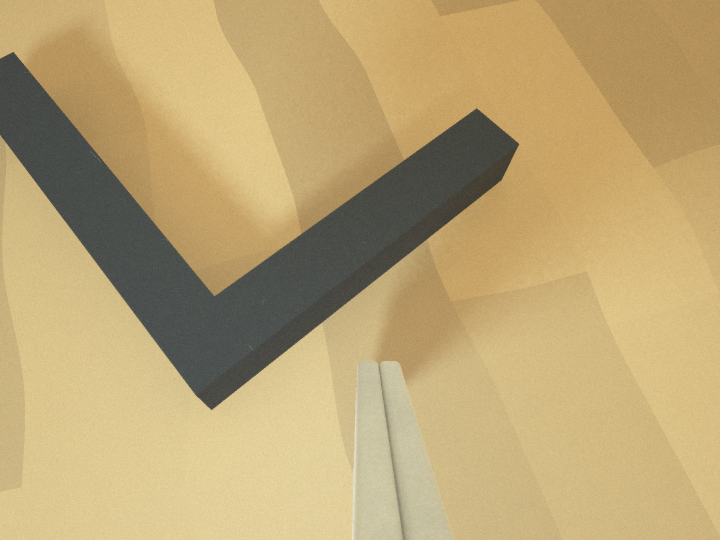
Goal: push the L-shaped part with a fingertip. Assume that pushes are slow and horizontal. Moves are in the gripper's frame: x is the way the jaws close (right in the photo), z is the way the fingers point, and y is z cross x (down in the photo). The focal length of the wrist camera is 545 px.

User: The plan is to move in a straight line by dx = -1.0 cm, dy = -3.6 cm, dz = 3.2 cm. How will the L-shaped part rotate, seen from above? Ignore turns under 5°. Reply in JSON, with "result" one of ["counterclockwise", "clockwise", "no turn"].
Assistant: {"result": "counterclockwise"}

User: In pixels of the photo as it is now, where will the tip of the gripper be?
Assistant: [344, 217]

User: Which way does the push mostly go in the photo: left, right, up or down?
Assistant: up

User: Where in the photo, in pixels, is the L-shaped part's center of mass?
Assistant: [224, 222]

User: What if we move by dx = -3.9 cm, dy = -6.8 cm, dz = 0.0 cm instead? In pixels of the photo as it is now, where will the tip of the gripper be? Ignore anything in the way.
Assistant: [212, 93]
